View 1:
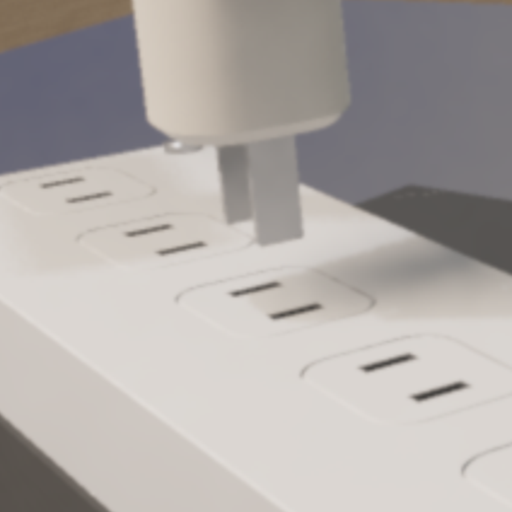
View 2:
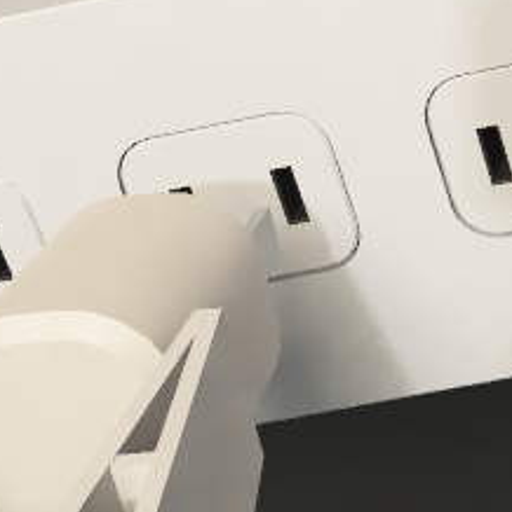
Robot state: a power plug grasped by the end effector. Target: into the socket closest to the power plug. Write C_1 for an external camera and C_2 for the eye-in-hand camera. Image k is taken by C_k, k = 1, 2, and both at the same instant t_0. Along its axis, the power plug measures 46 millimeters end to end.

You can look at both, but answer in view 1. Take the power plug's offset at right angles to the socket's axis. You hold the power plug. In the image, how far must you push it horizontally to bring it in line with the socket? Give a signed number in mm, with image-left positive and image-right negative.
-0.7 mm
